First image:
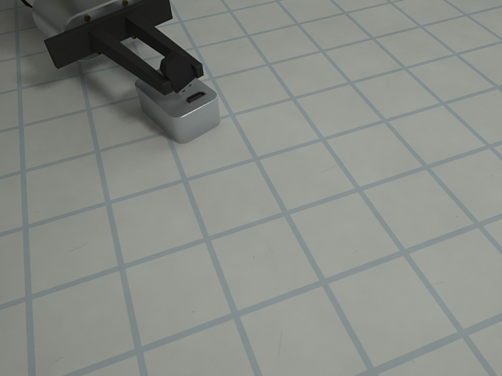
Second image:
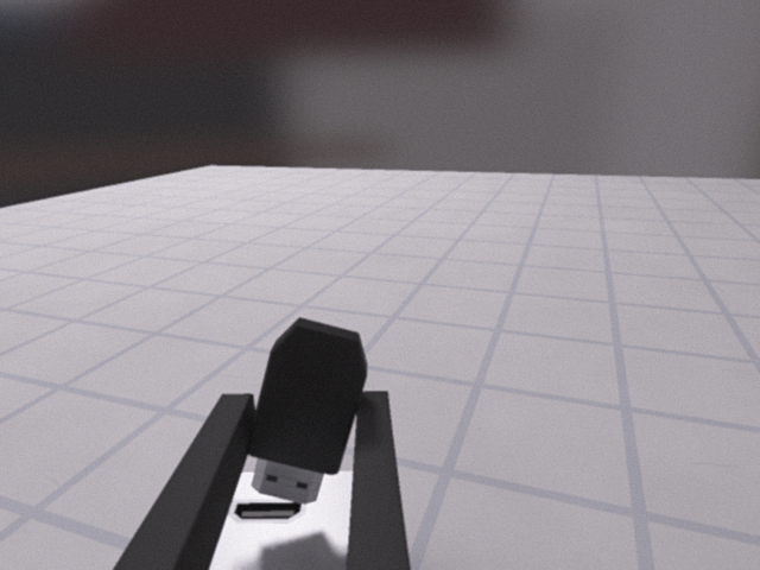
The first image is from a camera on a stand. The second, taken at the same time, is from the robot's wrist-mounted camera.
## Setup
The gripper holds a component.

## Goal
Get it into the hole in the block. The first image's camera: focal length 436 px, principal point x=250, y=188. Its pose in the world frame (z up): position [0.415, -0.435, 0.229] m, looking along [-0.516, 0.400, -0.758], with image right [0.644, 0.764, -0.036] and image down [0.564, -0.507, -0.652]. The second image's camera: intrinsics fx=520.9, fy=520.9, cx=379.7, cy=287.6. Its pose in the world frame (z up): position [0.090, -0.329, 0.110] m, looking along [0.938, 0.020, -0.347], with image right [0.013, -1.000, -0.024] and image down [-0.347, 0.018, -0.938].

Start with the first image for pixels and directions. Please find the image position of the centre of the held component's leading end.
x=186, y=90

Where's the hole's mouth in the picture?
x=195, y=96

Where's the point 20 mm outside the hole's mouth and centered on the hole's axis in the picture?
x=191, y=74

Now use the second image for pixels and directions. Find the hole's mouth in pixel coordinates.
x=267, y=510

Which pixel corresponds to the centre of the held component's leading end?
x=283, y=493

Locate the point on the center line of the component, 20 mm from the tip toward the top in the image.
x=307, y=407

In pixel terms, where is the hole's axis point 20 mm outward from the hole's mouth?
x=257, y=433

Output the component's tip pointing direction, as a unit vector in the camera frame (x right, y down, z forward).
[-0.27, 0.94, 0.21]

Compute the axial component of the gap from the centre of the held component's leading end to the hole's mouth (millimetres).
7.0 mm

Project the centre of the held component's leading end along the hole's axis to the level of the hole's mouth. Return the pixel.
x=286, y=520

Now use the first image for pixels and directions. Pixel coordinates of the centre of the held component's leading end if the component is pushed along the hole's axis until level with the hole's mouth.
x=188, y=97

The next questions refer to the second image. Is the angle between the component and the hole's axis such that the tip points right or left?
left

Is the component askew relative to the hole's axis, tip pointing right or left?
left

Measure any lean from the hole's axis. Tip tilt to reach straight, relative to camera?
3° away from the camera.

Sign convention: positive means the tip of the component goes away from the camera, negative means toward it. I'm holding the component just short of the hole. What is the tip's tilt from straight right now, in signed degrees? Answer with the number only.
-3

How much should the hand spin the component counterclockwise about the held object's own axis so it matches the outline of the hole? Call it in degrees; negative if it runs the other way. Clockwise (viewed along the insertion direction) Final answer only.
-1

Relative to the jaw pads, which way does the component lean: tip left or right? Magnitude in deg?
left, 17°

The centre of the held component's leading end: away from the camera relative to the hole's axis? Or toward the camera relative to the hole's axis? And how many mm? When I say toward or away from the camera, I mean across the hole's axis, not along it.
toward, 3.8 mm

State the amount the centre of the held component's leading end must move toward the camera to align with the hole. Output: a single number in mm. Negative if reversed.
-3.8
